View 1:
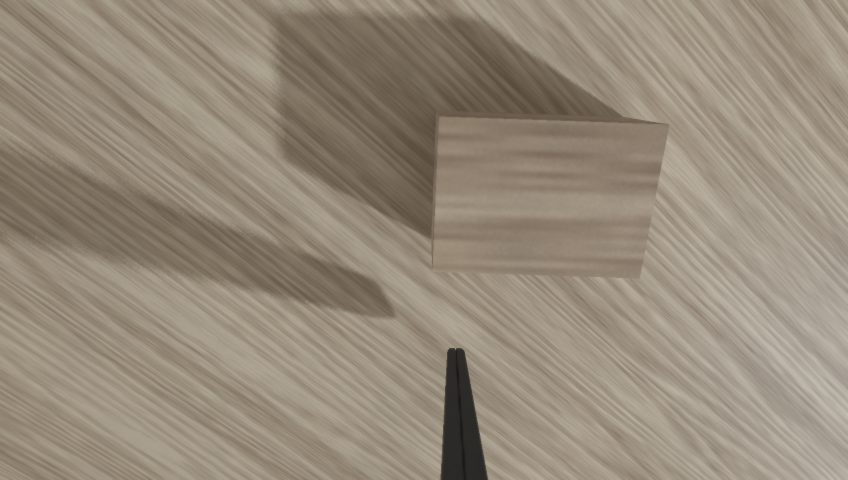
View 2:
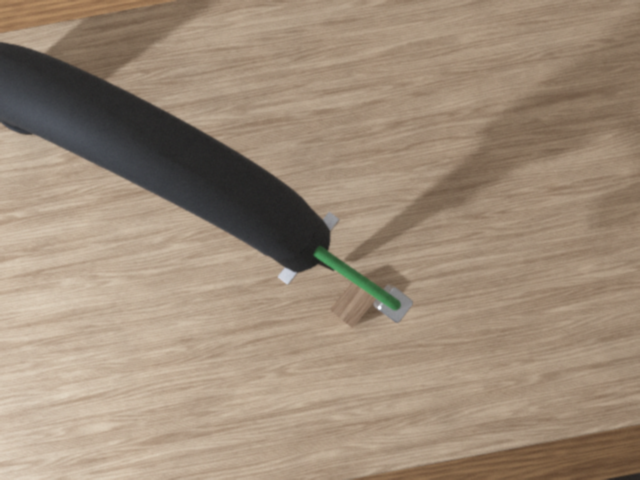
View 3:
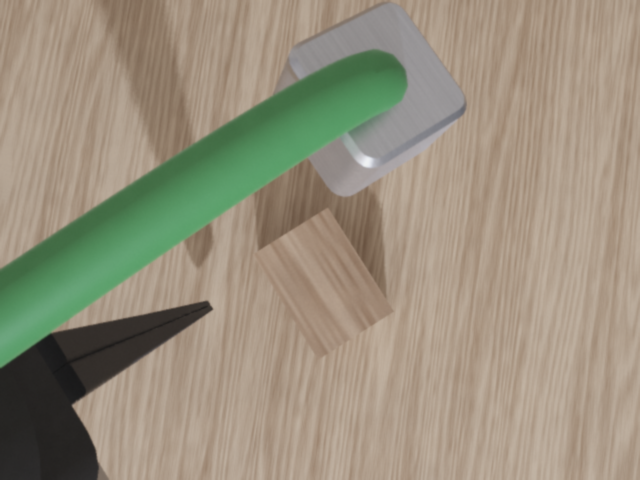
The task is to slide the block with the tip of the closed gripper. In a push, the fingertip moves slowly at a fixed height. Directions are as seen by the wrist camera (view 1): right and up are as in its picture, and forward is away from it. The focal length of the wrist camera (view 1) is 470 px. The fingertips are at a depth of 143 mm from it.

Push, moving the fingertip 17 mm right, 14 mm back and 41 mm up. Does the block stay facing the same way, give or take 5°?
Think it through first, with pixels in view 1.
The push goes from (454, 357) to (521, 222).
In view 1, it goes mostly up.
The center of mass is at (533, 190).
The push's line passes through the center of mass.
Pushing up, through the center of mass, slides it with almost no turn.
Answer: Yes

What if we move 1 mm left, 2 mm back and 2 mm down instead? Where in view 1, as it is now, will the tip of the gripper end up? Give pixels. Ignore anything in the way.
(450, 366)
